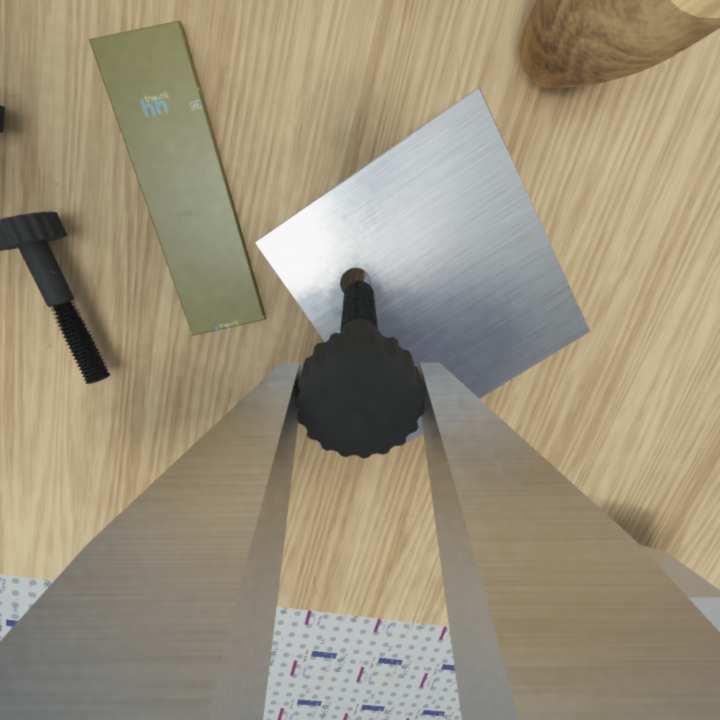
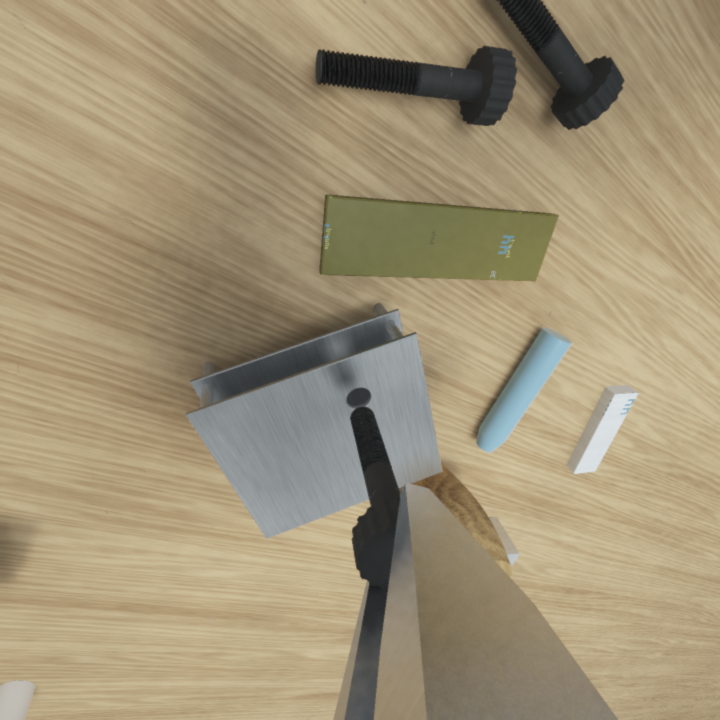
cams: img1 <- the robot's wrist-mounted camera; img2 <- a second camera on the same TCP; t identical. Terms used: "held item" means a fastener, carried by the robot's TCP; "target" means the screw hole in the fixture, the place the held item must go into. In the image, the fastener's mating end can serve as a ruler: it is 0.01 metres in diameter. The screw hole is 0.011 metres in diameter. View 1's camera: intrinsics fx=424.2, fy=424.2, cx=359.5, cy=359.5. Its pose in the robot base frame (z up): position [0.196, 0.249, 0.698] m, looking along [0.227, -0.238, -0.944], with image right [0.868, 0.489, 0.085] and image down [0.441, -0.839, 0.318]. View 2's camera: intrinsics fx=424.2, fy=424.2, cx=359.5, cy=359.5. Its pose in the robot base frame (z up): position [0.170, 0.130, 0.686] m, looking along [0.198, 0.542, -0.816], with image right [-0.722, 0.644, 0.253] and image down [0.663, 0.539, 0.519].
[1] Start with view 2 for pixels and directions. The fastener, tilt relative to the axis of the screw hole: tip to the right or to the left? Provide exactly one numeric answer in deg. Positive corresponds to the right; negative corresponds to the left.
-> 4
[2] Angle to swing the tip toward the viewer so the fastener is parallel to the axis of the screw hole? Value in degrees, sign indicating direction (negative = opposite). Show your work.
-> If it were straight, the fastener would be seen about 42° from end-on
It's seen about 34° from end-on
Its tail end leans 42 - 34 = 8° toward the viewer, so its tip points away from the viewer
Answer: 8
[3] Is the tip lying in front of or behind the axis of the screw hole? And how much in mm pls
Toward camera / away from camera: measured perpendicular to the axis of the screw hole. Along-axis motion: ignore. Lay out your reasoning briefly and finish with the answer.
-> Tip at (362, 416), screw hole at (358, 398)
Gap along the axis ≈ 12.4 mm
Pushed straight in, it lands at (354, 398)
Its miss has a component of 1.8 px toward the viewer
Scale that way ≈ 1.83 px/mm
Offset = 1.8 / 1.83 = 1.0 mm
Answer: In front, 1.0 mm
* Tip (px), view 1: (359, 294)
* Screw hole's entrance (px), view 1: (355, 283)
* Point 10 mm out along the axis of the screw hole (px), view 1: (357, 287)
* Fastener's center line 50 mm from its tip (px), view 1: (359, 365)
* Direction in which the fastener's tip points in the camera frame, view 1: [0.00, -0.45, 0.90]
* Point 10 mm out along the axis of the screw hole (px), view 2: (365, 412)
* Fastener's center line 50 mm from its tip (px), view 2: (388, 509)
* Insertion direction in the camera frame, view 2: [-0.25, -0.52, 0.82]
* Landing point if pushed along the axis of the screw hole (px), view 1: (356, 288)
